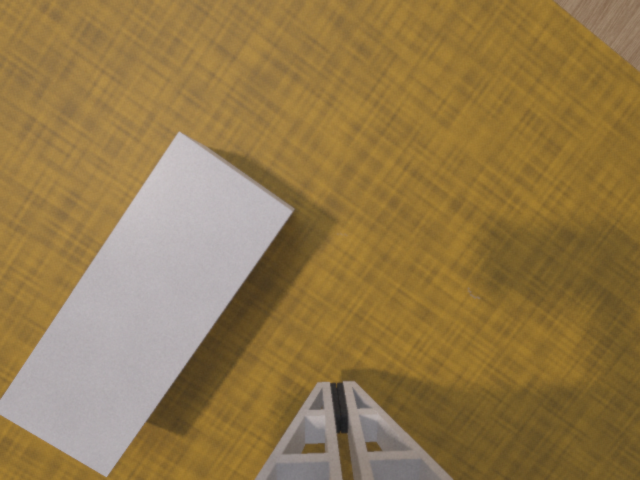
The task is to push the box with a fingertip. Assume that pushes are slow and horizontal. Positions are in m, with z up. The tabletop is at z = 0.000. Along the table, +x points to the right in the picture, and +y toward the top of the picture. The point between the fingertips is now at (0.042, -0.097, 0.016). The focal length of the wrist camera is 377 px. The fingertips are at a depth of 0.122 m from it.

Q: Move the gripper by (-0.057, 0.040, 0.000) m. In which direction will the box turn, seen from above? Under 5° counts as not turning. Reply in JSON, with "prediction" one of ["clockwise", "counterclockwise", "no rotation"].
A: {"prediction": "counterclockwise"}

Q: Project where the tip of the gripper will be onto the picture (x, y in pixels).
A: (152, 271)

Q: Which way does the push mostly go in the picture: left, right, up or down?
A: left

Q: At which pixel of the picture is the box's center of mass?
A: (159, 299)

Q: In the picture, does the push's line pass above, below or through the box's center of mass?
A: Above it

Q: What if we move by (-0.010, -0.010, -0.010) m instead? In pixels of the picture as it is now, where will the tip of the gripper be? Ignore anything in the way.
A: (304, 403)
